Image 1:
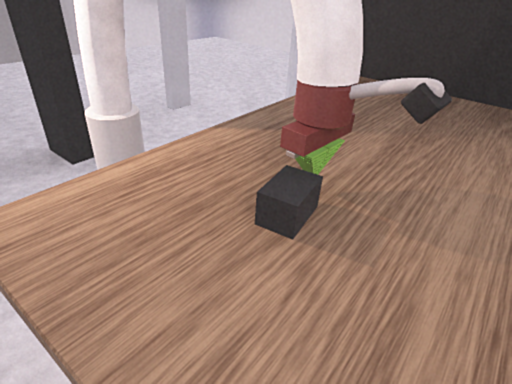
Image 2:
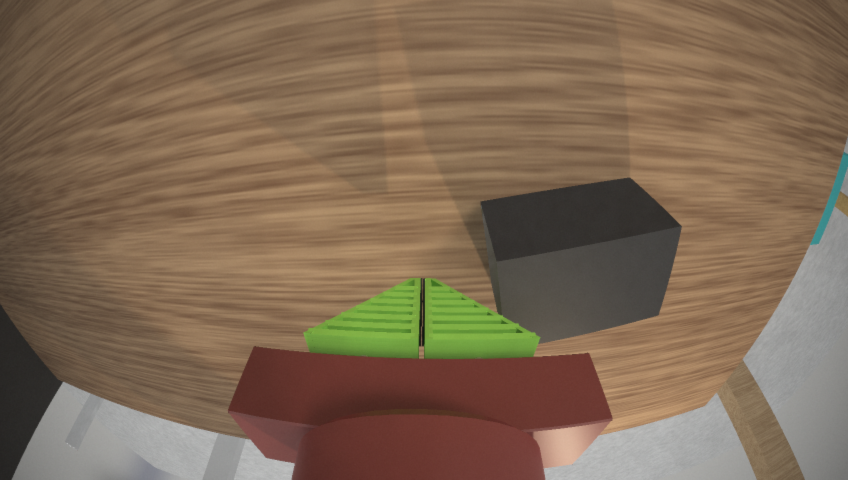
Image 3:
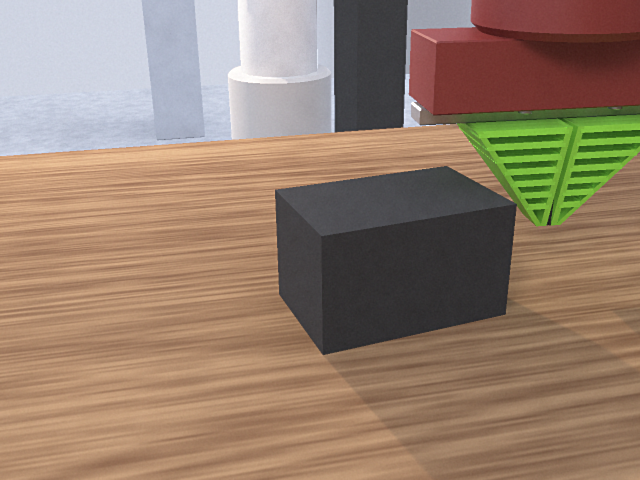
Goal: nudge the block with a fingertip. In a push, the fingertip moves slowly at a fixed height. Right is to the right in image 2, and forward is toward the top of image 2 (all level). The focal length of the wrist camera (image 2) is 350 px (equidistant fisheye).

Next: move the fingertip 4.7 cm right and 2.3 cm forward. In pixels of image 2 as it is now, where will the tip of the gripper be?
[542, 245]

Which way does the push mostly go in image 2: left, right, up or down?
right

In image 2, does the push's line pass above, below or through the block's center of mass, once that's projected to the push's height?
Above it

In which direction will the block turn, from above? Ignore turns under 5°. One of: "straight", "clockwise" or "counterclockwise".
clockwise

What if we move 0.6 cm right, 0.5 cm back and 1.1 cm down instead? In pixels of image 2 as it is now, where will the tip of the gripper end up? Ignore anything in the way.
[435, 282]
